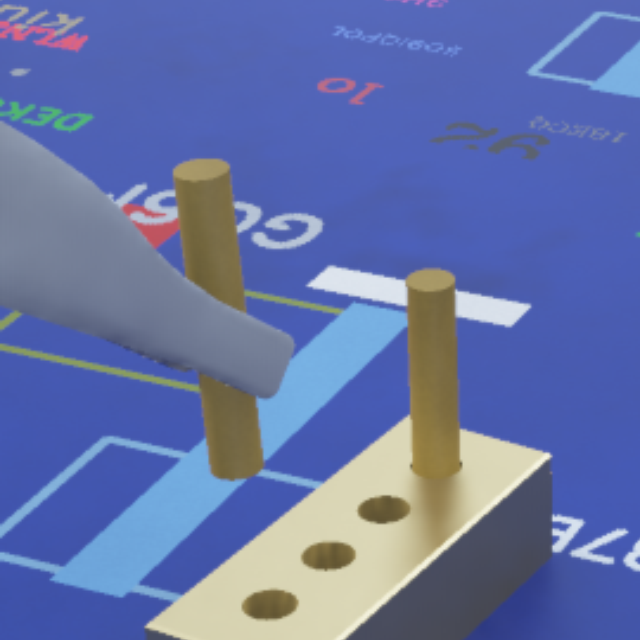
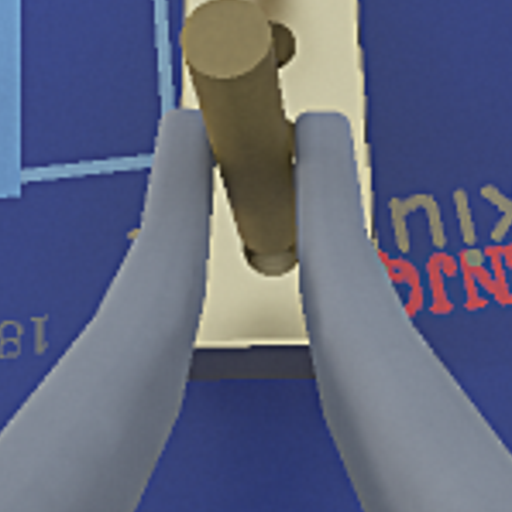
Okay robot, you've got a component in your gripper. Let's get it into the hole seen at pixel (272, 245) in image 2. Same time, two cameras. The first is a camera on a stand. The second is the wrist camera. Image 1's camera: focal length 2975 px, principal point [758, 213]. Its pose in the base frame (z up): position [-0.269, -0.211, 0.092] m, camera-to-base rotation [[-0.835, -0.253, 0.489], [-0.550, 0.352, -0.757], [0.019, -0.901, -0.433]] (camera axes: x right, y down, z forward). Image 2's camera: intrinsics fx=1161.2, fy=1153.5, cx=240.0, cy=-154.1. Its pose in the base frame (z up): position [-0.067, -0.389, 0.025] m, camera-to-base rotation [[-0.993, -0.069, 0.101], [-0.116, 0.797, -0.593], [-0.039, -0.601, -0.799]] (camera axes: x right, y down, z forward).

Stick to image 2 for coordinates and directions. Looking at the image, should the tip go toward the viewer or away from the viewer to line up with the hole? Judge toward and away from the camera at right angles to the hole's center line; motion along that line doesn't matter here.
away
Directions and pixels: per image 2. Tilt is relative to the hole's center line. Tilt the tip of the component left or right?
Left
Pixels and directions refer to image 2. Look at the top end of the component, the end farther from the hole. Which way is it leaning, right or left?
Left
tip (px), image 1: [237, 467]
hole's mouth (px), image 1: [270, 604]
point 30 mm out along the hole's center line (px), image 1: [256, 382]
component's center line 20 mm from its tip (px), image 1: [218, 310]
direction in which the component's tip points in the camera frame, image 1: [0.03, 0.91, 0.41]
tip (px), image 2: [269, 221]
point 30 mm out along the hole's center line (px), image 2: [267, 137]
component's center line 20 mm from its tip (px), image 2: [249, 136]
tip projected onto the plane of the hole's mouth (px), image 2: [273, 288]
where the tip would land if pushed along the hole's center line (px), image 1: [247, 623]
